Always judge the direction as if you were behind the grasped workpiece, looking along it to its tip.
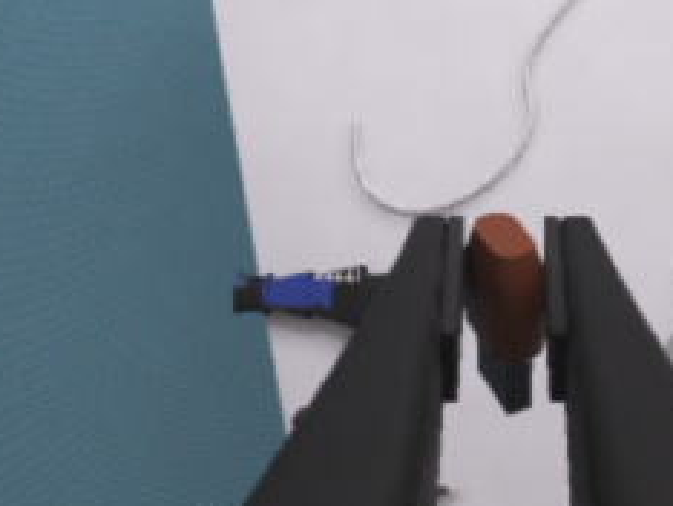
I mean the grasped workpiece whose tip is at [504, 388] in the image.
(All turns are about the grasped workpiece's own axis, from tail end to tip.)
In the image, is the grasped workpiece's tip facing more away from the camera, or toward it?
Away
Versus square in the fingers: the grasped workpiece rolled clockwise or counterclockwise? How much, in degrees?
Counterclockwise, 26 deg
